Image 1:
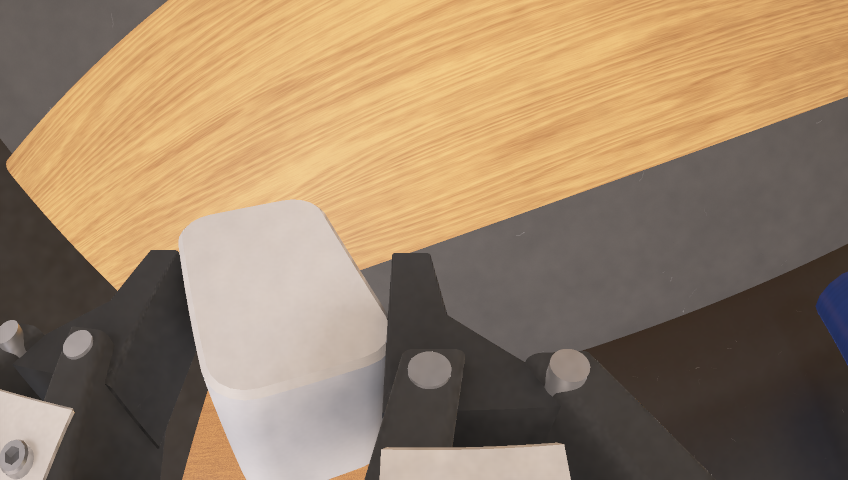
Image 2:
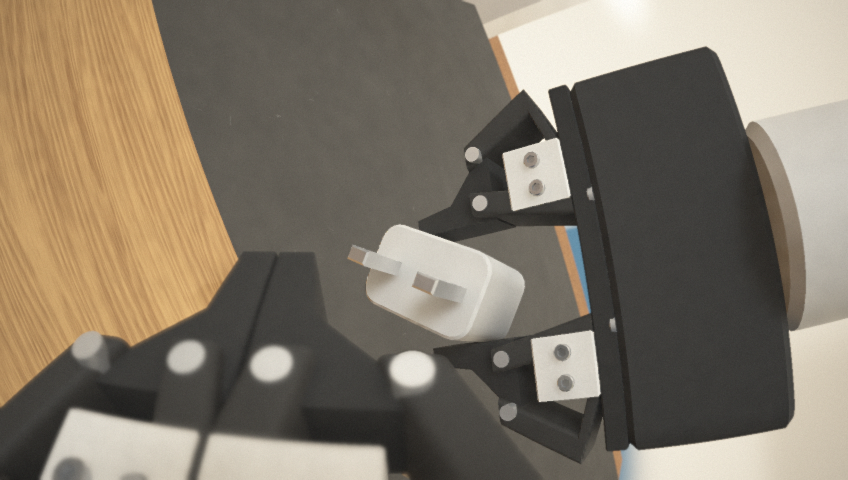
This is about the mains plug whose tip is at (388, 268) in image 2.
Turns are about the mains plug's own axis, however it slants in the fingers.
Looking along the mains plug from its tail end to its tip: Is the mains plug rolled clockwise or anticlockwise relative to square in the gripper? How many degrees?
28° anticlockwise
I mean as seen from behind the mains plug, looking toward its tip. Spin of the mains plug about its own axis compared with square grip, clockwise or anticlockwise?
anticlockwise
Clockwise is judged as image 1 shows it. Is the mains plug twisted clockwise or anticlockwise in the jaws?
anticlockwise
